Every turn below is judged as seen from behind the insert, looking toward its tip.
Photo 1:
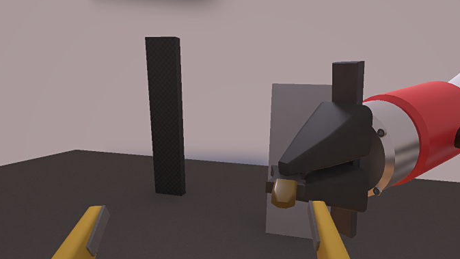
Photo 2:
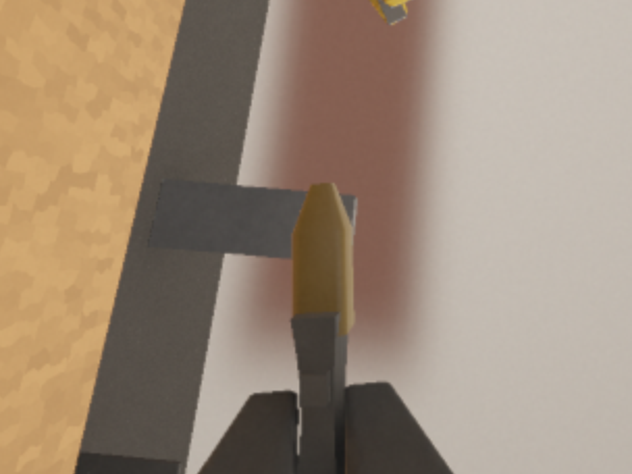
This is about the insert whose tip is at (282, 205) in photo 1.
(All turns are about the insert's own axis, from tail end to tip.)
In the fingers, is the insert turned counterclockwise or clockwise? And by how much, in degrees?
7.7° counterclockwise
